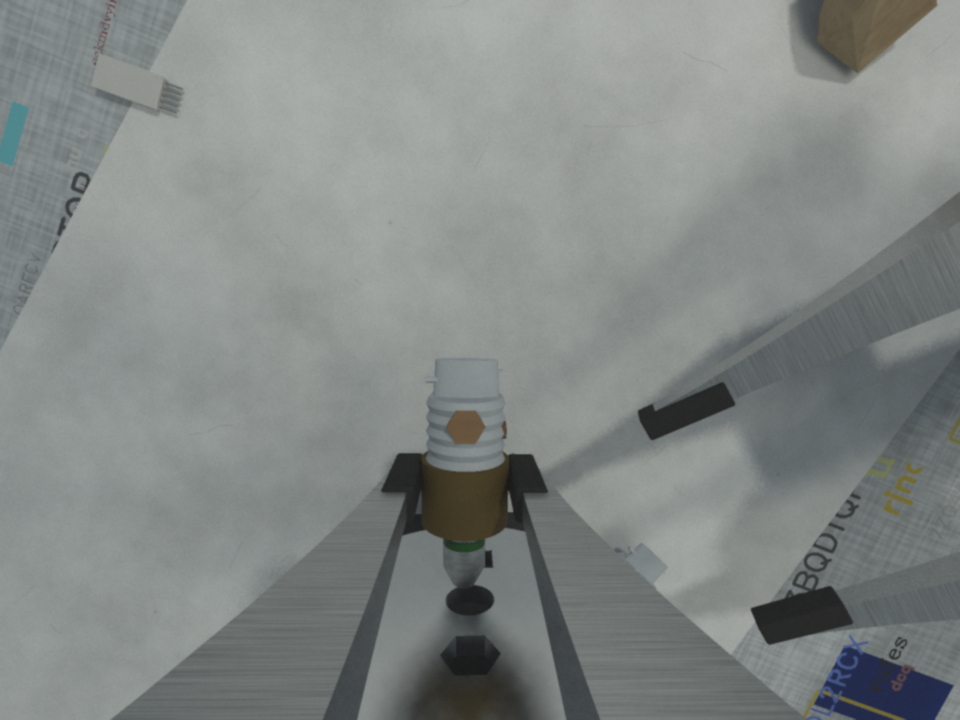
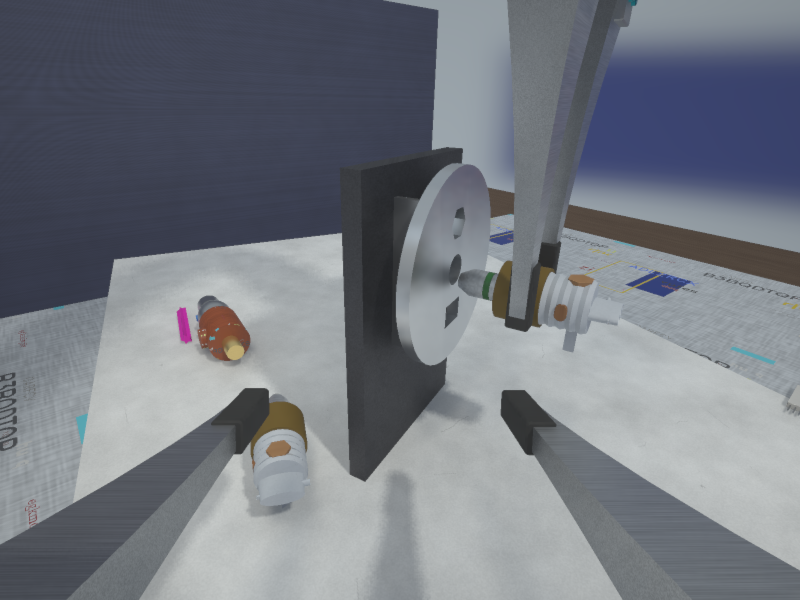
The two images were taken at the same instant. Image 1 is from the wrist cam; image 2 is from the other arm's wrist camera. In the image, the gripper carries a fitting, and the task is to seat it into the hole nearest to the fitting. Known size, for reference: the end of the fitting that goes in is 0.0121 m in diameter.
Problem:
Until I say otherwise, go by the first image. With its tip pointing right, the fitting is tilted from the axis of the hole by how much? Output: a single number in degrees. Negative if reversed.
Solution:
-2
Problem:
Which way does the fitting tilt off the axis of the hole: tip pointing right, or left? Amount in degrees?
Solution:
left, 2 degrees
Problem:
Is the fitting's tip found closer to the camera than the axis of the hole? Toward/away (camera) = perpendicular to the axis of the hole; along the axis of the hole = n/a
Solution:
no
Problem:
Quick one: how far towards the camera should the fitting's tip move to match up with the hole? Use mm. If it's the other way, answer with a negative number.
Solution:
+5.0
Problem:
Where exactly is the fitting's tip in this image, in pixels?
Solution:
(463, 581)
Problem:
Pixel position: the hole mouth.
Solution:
(469, 599)
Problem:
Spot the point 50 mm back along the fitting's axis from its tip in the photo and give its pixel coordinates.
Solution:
(465, 412)
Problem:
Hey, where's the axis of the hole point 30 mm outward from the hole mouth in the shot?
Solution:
(468, 496)
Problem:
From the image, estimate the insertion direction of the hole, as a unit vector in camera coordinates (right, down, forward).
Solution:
[0.01, 0.99, 0.12]
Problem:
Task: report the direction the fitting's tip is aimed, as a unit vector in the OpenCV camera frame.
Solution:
[-0.02, 0.99, 0.13]
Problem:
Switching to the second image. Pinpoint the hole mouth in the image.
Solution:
(455, 269)
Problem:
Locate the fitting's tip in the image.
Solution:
(460, 279)
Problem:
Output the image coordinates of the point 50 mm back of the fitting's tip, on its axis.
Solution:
(578, 305)
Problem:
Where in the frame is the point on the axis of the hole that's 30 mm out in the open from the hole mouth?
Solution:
(523, 283)
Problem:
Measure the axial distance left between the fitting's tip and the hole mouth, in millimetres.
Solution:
2.3 mm
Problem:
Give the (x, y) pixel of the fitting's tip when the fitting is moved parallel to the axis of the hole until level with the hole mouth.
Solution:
(456, 278)
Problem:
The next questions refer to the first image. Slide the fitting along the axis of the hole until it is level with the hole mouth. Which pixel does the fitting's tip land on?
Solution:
(463, 588)
